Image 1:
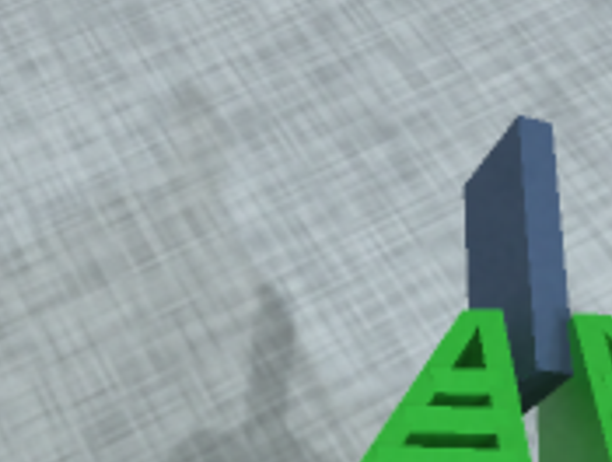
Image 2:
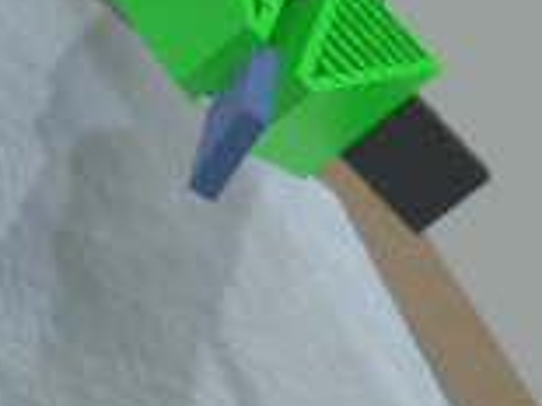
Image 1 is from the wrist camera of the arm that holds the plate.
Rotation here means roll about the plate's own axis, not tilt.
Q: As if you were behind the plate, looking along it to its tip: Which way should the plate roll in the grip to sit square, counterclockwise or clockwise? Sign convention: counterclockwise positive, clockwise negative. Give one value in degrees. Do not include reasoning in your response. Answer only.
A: 15

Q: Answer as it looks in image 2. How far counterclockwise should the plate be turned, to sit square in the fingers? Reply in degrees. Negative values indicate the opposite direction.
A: -15

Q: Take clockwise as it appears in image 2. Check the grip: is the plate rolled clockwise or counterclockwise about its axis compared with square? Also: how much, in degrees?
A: Counterclockwise, 15°
